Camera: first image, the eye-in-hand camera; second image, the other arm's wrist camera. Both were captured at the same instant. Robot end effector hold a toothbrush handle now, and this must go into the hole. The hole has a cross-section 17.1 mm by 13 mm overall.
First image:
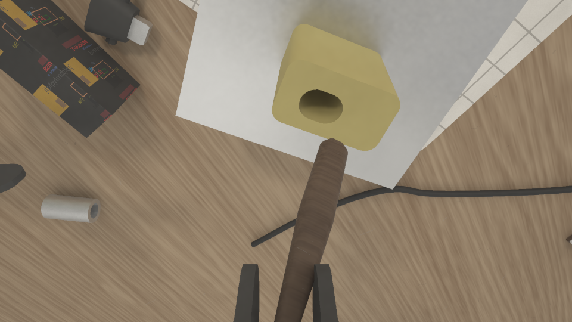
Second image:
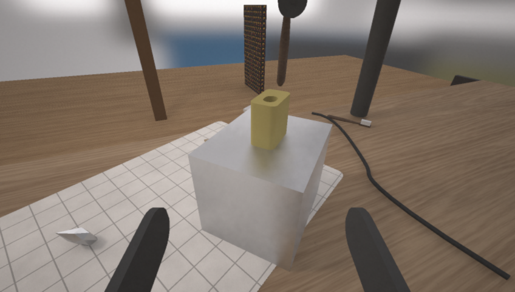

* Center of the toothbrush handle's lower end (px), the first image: (335, 144)
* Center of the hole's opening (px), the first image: (320, 107)
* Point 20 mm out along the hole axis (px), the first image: (321, 134)
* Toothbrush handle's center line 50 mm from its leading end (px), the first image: (307, 246)
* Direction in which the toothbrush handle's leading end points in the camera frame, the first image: [0.25, -0.58, 0.78]
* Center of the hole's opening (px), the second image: (270, 98)
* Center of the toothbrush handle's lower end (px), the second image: (280, 84)
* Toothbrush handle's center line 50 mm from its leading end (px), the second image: (286, 27)
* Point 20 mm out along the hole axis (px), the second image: (271, 78)
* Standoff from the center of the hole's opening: 12 mm
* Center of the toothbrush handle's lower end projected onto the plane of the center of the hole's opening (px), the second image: (279, 97)
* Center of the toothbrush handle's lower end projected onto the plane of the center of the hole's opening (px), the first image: (333, 127)
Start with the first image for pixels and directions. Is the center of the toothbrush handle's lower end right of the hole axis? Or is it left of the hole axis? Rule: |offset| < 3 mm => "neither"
Right
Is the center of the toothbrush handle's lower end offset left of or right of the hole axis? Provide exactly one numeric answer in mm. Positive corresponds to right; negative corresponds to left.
5
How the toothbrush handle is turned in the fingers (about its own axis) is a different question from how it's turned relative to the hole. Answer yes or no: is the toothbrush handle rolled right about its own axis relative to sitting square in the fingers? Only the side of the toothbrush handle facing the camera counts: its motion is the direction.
Yes
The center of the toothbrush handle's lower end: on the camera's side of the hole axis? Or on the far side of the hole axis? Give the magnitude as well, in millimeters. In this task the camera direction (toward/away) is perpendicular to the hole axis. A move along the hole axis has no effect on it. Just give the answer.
Far side, 9 mm
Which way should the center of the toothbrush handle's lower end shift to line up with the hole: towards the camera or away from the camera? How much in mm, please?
Towards, 9 mm
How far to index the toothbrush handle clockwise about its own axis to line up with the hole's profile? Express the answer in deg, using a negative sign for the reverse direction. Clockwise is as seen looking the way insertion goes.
-1.1
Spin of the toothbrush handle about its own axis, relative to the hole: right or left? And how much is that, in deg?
Right, 1.1 deg
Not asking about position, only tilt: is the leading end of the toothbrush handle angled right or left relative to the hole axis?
Right
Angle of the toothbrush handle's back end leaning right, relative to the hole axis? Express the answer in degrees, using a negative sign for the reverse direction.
-11.0
